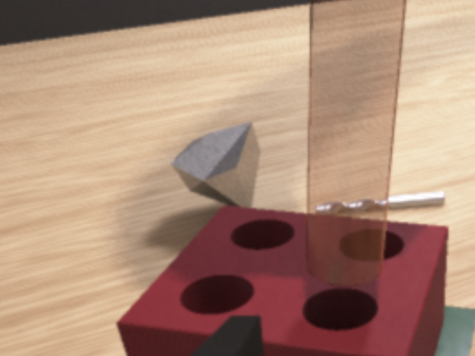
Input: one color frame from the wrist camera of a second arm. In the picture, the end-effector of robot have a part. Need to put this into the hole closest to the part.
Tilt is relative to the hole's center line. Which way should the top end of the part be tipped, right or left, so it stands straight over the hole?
It should be tipped left.
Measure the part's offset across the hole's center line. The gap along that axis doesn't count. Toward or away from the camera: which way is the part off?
Away from the camera
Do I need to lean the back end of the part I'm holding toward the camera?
Yes.
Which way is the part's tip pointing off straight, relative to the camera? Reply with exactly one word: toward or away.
toward
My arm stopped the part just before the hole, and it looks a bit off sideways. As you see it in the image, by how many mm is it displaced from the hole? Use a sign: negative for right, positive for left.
-1.8 mm
